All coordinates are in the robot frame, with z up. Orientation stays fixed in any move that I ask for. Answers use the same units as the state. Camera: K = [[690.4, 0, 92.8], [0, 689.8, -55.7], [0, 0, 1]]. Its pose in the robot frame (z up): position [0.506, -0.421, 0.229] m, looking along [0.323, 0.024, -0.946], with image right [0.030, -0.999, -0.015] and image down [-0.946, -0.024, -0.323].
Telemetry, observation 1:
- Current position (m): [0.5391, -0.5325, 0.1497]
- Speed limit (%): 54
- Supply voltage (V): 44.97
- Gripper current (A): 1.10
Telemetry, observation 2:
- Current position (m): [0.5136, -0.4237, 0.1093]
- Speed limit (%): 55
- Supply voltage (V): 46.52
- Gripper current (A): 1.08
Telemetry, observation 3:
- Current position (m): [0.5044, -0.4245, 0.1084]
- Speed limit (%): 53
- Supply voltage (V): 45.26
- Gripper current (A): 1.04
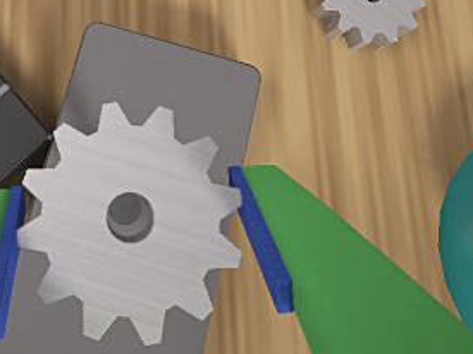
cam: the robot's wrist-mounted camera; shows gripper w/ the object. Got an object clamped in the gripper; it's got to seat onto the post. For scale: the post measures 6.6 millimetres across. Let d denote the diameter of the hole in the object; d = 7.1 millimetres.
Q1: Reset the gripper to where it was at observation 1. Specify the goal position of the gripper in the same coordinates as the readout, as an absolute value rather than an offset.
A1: [0.5391, -0.5325, 0.1497]
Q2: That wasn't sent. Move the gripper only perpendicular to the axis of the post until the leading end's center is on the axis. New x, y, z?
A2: [0.5045, -0.4247, 0.1084]
